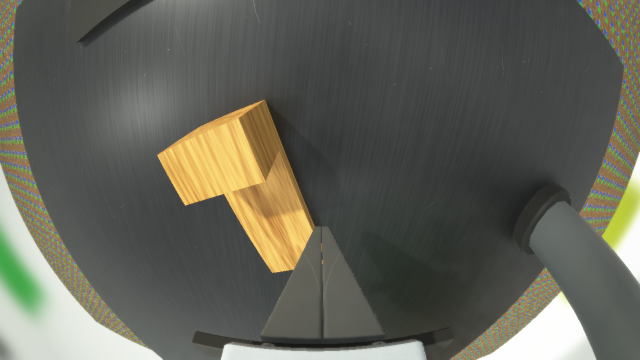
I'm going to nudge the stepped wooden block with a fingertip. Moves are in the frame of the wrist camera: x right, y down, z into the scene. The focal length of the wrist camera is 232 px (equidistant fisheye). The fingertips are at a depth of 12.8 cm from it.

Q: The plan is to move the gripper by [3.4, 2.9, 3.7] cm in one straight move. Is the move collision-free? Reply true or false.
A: true
